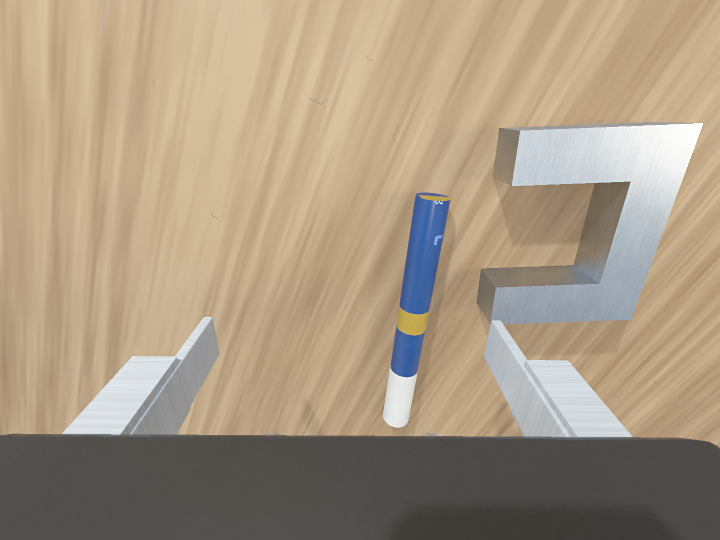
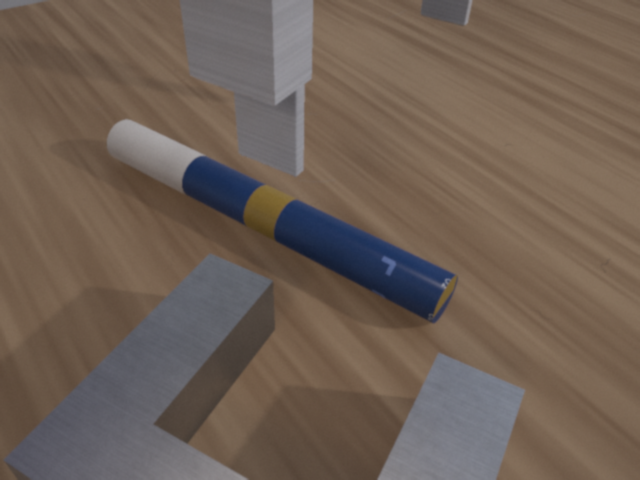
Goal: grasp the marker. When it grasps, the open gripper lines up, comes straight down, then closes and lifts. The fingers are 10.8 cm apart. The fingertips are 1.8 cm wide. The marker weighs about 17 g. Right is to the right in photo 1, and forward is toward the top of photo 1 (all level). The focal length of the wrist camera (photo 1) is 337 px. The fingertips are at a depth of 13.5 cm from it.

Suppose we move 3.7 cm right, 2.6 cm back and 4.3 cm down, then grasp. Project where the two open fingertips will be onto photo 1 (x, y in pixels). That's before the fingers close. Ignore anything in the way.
[322, 326] and [518, 328]

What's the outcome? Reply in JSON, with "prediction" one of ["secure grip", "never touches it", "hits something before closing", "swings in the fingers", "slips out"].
{"prediction": "secure grip"}

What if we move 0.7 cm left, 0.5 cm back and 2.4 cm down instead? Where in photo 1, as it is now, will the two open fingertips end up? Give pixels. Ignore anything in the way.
[224, 313] and [453, 316]

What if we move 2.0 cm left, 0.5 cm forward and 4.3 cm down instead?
[206, 276] and [419, 279]

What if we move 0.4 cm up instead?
[213, 341] and [490, 344]

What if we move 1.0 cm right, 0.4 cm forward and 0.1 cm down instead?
[242, 323] and [513, 326]
